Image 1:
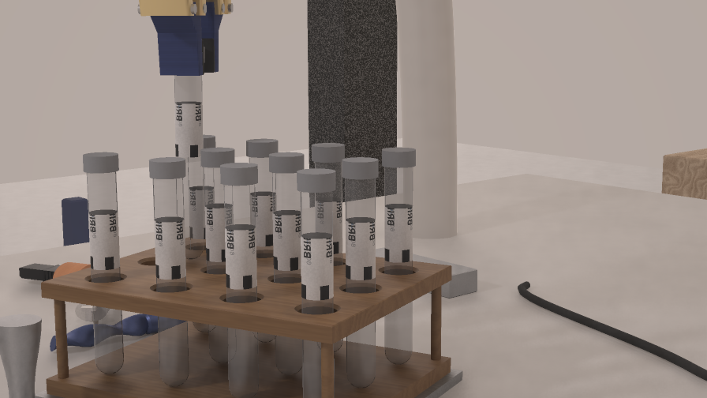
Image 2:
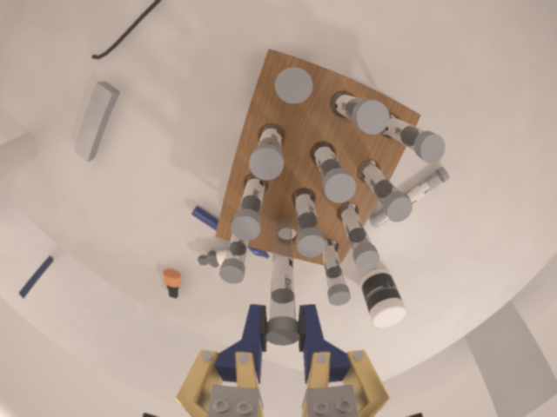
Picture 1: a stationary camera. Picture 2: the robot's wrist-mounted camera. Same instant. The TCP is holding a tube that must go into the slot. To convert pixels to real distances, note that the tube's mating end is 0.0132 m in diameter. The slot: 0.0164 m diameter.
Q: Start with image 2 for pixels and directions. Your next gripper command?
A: Move the tube 3.5 mm right and 16.0 mm to the far side. Then slide it straight in.
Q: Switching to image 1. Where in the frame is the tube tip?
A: (190, 258)
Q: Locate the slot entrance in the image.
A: (157, 261)
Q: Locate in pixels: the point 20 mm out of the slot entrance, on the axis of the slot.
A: (155, 221)
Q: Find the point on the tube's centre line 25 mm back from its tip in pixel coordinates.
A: (190, 208)
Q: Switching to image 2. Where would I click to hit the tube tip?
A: (282, 221)
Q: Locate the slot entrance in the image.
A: (287, 236)
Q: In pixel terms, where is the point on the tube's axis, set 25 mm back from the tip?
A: (282, 240)
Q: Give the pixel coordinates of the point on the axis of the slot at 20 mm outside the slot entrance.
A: (287, 252)
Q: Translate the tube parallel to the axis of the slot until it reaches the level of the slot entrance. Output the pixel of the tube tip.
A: (282, 220)
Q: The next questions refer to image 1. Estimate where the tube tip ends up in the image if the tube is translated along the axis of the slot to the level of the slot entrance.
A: (190, 260)
